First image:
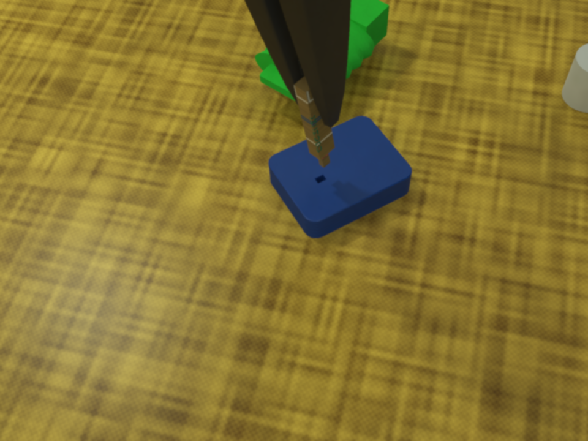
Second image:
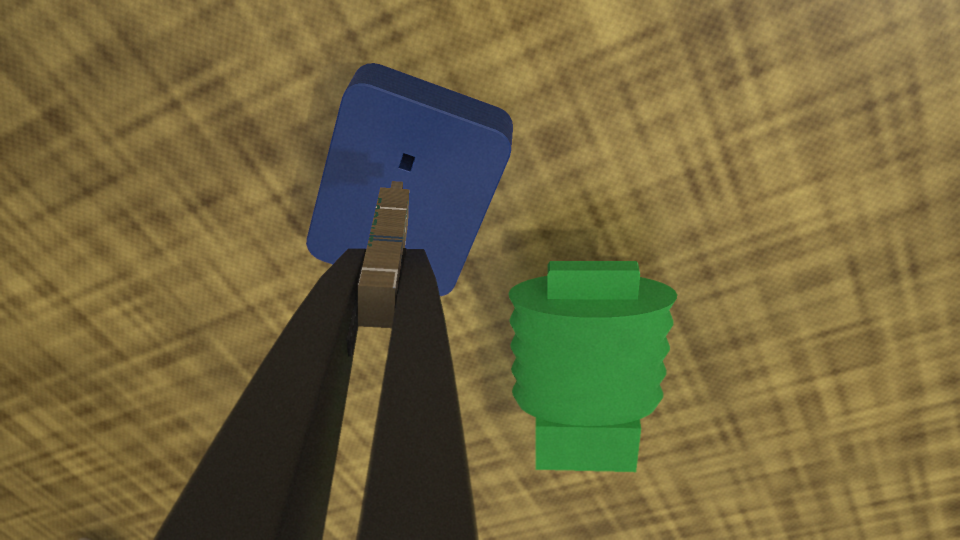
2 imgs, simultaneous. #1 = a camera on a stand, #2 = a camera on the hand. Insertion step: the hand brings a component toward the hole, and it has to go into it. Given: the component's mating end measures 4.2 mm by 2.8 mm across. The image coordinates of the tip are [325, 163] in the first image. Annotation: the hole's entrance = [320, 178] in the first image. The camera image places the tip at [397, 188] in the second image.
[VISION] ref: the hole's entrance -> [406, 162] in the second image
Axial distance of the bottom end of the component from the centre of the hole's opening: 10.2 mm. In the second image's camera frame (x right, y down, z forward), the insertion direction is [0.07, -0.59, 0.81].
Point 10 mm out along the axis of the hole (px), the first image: [320, 165]
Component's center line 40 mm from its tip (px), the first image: [312, 104]
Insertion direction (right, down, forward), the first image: [0.04, 0.56, 0.83]
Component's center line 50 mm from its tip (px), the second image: [378, 298]
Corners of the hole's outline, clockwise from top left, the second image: [403, 153], [415, 157], [410, 172], [398, 168]
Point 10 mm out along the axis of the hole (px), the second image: [400, 181]
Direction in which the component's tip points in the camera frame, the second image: [-0.02, -0.52, 0.85]
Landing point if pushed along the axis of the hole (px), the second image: [403, 169]
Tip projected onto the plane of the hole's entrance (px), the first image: [325, 177]
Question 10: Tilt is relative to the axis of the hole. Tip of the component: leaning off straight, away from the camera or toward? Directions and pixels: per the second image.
Away
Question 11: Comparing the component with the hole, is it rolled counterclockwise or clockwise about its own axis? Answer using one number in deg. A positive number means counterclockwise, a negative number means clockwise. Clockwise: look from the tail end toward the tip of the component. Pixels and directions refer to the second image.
15
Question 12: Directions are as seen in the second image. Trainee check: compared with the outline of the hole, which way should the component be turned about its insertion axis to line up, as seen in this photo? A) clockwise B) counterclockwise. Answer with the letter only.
A
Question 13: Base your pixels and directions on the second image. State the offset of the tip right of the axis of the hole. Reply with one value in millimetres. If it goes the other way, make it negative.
-0.2
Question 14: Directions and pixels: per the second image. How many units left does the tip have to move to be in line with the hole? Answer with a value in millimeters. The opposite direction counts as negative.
-0.2
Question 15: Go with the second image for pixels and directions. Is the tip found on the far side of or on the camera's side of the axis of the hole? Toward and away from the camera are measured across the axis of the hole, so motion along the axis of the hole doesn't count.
Far side
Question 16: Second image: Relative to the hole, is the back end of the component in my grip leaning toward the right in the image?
Yes
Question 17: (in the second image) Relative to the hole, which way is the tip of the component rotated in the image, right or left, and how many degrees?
Left, 4 degrees
